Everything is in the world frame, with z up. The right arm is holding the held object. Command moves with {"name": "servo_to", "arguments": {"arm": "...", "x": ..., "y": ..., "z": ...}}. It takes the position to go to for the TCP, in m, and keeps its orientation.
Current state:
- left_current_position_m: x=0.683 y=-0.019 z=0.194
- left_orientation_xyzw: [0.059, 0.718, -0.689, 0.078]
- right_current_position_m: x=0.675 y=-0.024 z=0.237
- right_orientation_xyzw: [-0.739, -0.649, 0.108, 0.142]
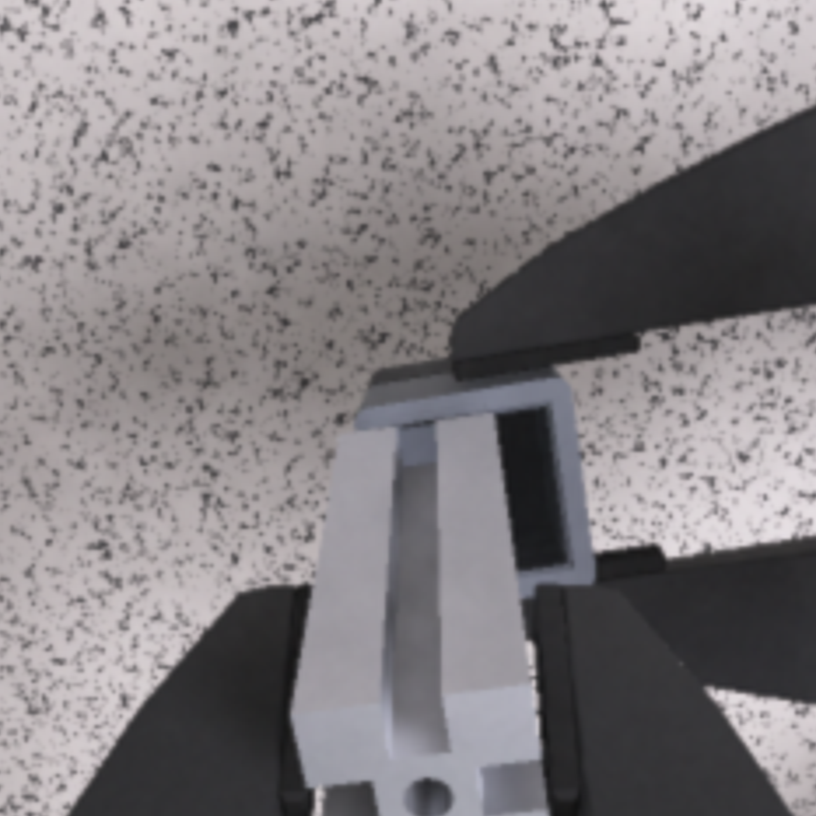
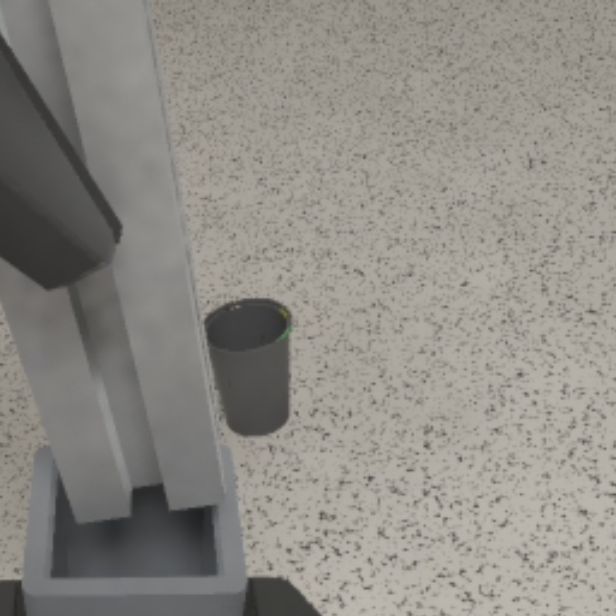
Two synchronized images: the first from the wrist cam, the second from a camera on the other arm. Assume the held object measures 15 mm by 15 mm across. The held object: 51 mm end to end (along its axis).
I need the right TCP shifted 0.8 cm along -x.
{"name": "servo_to", "arguments": {"arm": "right", "x": 0.667, "y": -0.024, "z": 0.237}}

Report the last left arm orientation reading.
[0.059, 0.718, -0.689, 0.078]
